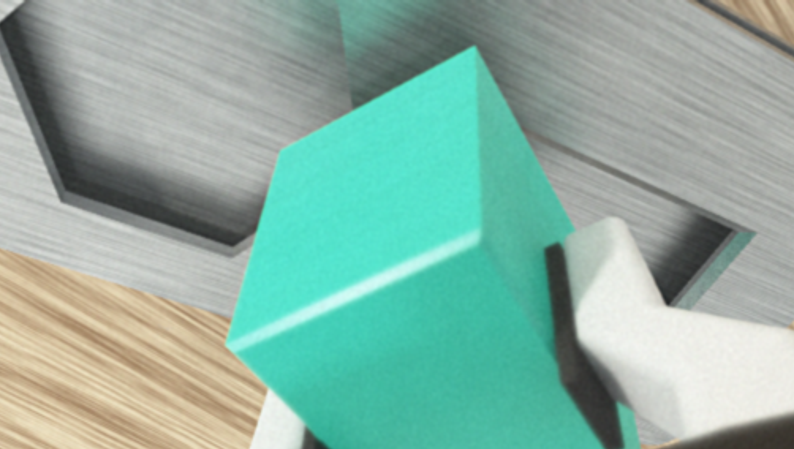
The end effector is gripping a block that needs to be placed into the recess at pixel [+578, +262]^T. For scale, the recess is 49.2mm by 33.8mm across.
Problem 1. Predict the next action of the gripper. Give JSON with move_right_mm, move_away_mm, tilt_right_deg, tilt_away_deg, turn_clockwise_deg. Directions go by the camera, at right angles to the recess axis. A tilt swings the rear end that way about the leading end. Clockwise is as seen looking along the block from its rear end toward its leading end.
{"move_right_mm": 18.1, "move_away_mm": 23.6, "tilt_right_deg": 5, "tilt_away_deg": 1, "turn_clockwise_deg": -33}
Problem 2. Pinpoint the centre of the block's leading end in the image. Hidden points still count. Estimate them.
(456, 223)
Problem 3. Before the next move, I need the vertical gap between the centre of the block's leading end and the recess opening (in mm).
12
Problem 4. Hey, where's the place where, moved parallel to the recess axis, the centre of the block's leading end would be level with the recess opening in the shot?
(449, 181)
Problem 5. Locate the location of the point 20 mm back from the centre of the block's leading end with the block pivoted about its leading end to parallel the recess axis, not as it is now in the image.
(470, 305)
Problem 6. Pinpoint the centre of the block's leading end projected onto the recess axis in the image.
(592, 304)
